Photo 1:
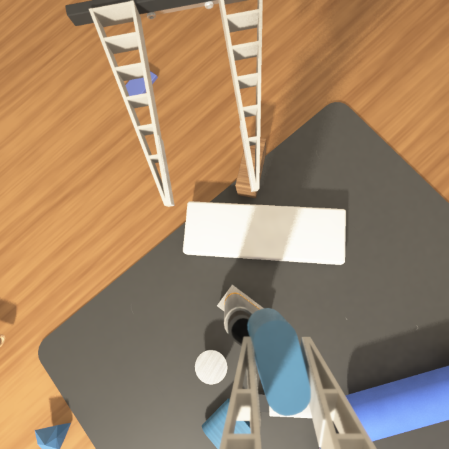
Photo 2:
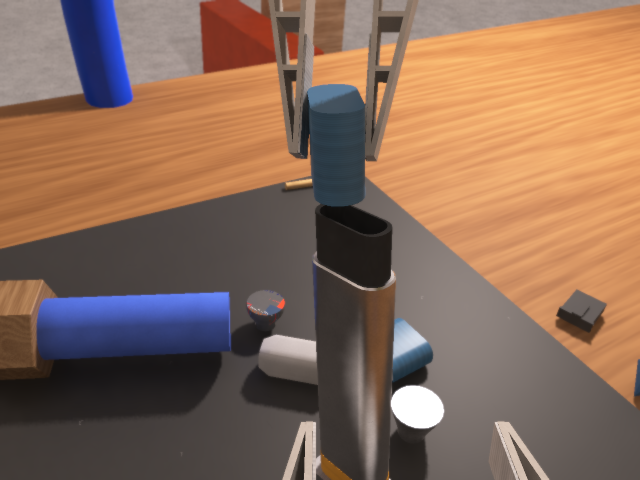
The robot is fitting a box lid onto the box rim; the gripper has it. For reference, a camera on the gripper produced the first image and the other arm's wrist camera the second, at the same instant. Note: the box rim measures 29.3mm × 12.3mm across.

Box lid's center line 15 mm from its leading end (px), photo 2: (335, 139)
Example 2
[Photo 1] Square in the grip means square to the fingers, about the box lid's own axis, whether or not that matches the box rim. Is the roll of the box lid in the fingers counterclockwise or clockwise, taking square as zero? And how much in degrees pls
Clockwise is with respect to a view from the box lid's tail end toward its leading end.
14° counterclockwise
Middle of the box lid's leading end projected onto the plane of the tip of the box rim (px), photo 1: (268, 341)
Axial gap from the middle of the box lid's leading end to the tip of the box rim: 11 mm
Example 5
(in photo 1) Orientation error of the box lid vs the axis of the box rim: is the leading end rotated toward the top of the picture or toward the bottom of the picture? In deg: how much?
3° up
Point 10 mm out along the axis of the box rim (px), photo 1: (259, 345)
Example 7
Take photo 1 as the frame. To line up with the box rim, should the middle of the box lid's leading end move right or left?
Left
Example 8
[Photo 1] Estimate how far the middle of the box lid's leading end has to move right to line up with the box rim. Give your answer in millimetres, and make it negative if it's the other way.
-5
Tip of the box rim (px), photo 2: (352, 217)
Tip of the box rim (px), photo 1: (257, 340)
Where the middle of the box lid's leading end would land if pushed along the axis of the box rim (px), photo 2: (337, 216)
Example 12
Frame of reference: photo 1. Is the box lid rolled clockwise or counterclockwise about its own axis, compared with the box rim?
Clockwise
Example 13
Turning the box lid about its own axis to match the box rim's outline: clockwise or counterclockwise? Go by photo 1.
Counterclockwise
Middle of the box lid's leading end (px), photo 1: (271, 347)
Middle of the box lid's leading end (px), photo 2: (337, 185)
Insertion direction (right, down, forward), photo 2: [0.03, 0.86, 0.51]
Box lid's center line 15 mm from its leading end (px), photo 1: (276, 357)
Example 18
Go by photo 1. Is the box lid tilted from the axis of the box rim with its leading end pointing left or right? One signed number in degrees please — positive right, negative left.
-1
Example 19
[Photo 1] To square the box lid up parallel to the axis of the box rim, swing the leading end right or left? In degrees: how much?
1° right
